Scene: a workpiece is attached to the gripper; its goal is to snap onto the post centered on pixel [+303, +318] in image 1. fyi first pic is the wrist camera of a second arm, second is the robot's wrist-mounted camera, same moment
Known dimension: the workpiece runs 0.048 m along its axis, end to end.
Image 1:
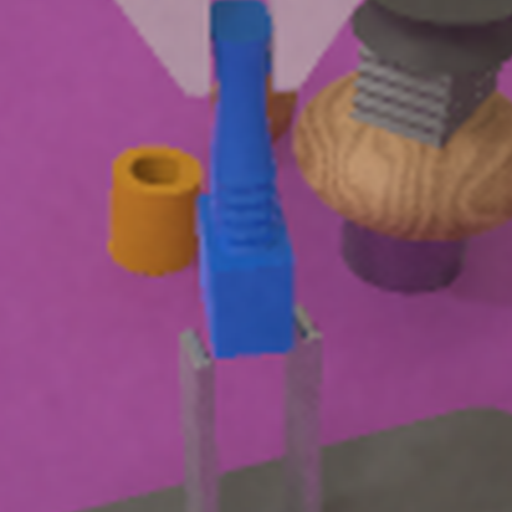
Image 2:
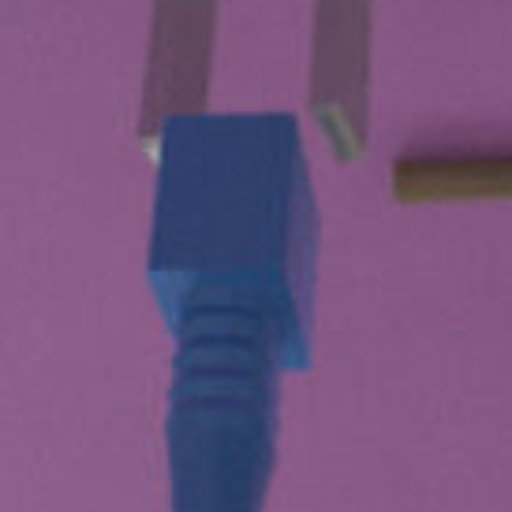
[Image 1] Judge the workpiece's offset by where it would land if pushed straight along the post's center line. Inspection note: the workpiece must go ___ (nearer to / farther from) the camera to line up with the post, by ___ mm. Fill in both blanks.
Farther from, 2 mm
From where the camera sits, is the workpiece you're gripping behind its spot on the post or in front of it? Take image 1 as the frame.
In front
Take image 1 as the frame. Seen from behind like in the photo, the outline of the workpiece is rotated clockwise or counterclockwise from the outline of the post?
clockwise
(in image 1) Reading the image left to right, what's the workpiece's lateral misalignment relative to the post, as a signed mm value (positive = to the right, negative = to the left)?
-8 mm
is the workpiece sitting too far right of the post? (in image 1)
no
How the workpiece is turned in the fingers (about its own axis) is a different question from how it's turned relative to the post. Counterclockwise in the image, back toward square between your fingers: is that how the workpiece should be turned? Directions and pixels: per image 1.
No
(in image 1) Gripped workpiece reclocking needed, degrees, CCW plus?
-3.4°
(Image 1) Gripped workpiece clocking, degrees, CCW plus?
+3.4°
